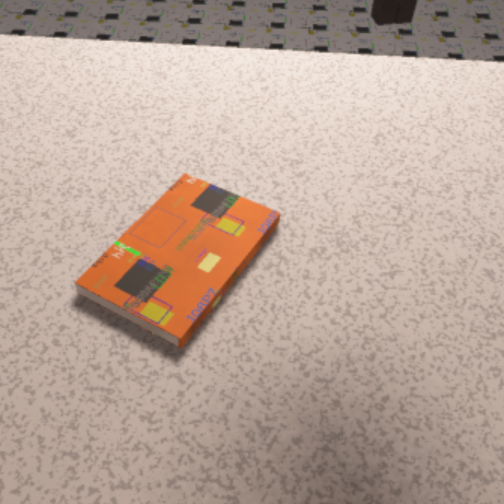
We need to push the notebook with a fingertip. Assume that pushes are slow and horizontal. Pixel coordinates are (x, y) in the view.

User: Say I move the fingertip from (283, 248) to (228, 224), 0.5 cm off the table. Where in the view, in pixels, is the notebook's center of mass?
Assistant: (183, 251)

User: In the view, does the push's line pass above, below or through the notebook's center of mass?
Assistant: Above it

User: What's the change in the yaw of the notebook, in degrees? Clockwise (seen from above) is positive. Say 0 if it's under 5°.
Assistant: -22
